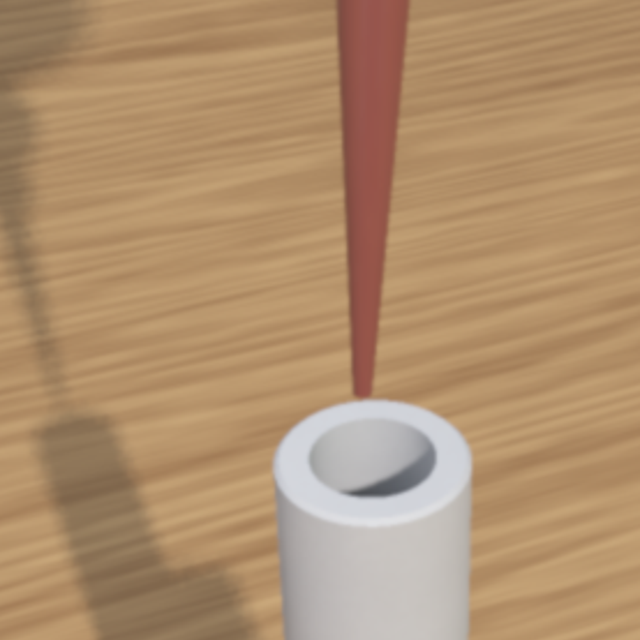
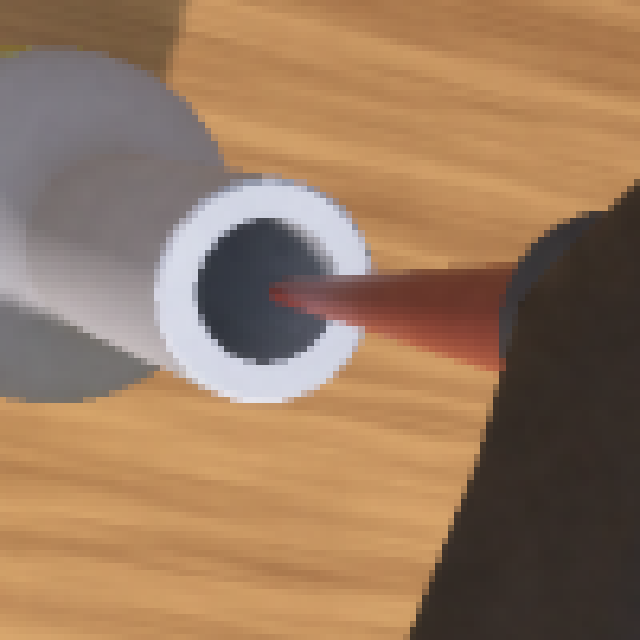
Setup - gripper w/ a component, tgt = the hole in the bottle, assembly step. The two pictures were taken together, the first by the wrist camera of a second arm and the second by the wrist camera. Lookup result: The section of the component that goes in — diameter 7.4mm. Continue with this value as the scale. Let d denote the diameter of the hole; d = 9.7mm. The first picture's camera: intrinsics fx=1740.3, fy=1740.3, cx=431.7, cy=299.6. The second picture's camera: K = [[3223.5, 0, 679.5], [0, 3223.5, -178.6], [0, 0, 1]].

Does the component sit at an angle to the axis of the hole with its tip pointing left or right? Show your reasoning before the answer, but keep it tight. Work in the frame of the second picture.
Tip at (280, 291)
30 mm back along its center line: (442, 310)
If it were straight, that would be at (405, 329)
The difference has a component of 37.0 px right
At about 17.11 px/mm, that's 37.0 / 17.11 = 2.2 mm
Its tail end leans asin(2.2 / 30) = 4° that way, so its tip points left
=> left
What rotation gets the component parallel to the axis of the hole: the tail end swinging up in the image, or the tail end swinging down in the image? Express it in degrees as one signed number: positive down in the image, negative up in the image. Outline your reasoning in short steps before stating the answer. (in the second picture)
Tip at (280, 291)
30 mm back along its center line: (442, 310)
If it were straight, that would be at (405, 329)
The difference has a component of 17.8 px up in the image
At about 17.88 px/mm, that's 17.8 / 17.88 = 1.0 mm
Its tail end leans asin(1.0 / 30) = 2° that way, so its tip points down in the image
=> +2
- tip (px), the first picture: (362, 392)
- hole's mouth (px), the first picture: (372, 457)
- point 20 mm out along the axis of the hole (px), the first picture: (368, 230)
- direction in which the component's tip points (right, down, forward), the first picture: [-0.04, 0.87, 0.49]
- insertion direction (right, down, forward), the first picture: [0.00, 0.84, 0.55]
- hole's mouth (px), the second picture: (267, 290)
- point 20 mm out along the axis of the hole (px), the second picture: (343, 313)
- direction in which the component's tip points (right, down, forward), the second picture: [-0.42, 0.10, 0.90]
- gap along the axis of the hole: 6.0 mm
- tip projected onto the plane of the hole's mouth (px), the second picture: (259, 284)
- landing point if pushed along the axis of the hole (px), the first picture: (363, 457)
